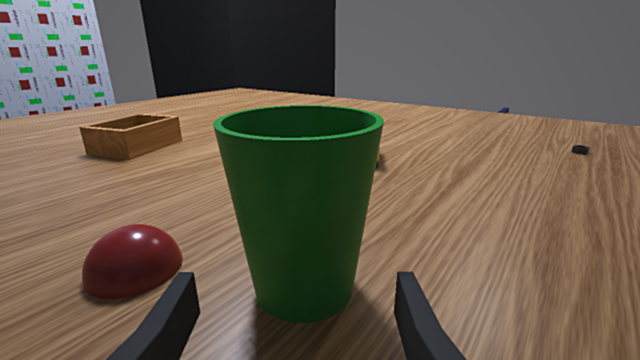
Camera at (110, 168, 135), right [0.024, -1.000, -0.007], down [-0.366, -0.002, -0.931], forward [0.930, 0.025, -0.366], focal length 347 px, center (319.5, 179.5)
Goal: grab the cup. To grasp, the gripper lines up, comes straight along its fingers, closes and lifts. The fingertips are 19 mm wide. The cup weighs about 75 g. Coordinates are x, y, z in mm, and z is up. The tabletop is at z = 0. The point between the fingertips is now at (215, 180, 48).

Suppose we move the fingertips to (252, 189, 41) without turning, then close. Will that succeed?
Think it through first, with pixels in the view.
Open fingertips: (207, 253) and (361, 253)
Their height above the table: 41 mm
Way in: clear.
The fingers overlap it by 8 mm from their tips.
They meet a corner or a slope.
That's too steep for friction to hold.
Answer: No

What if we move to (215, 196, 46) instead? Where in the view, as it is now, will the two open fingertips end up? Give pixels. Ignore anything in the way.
(156, 296) and (352, 295)

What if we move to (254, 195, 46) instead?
(196, 242) and (350, 241)

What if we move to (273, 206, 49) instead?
(186, 218) and (326, 217)
